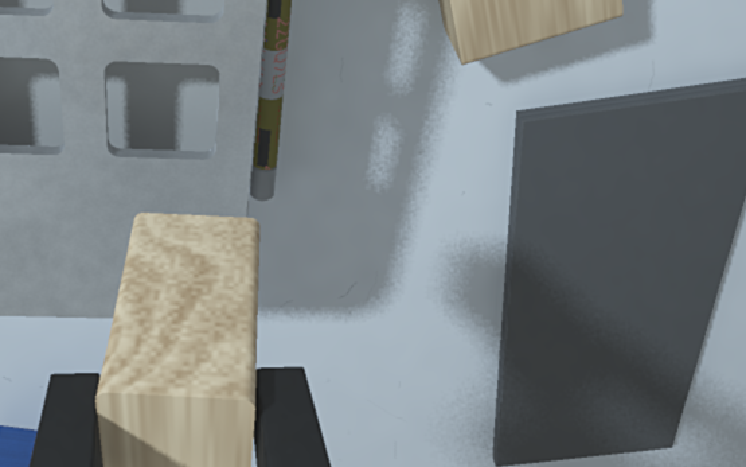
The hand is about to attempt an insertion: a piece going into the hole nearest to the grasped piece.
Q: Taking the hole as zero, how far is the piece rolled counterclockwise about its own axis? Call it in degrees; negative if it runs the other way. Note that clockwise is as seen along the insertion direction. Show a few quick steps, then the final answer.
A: Across its tip, its midline runs from [136, 260] to [257, 266]
Matched to the hole, that would run from [136, 258] to [257, 267]
So it's rolled about 2° counterclockwise
So: 2
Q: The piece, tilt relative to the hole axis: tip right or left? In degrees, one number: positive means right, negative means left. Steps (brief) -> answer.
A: Tip at [196, 263]
30 mm back along its center line: [184, 373]
If it were straight, that would be at [196, 375]
The difference has a component of 12.4 px left
At about 5.57 px/mm, that's 12.4 / 5.57 = 2.2 mm
Its tail end leans asin(2.2 / 30) = 4° that way, so its tip points right
So: 4
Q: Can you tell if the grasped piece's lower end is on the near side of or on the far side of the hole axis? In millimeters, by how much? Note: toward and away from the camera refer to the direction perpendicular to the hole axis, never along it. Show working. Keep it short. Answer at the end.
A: Tip at [196, 263], hole at [161, 112]
Gap along the axis ≈ 45.6 mm
Pushed straight in, it lands at [197, 139]
Its miss has a component of 25.3 px to the far side
Scale that way ≈ 3.44 px/mm
Offset = 25.3 / 3.44 = 7.4 mm
So: 7.4 mm to the far side
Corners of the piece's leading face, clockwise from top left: [133, 212], [260, 218], [255, 309], [138, 304]
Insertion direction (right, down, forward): [-0.02, -0.63, 0.77]
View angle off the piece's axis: 42°
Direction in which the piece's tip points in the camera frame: [0.05, -0.62, 0.78]
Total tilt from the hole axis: 4°
